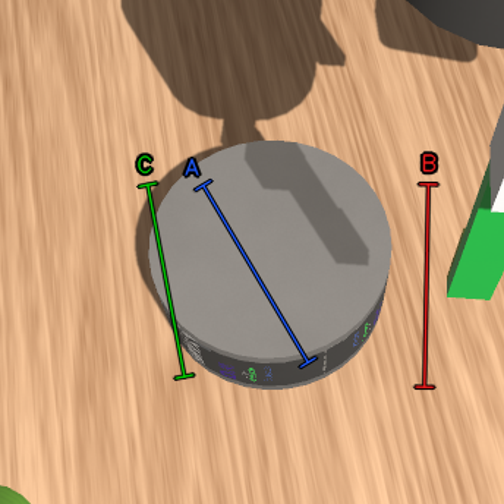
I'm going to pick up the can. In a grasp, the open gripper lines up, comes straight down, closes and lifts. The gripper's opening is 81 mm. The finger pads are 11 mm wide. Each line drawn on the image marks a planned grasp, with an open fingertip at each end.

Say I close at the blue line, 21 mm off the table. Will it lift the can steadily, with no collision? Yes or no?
No
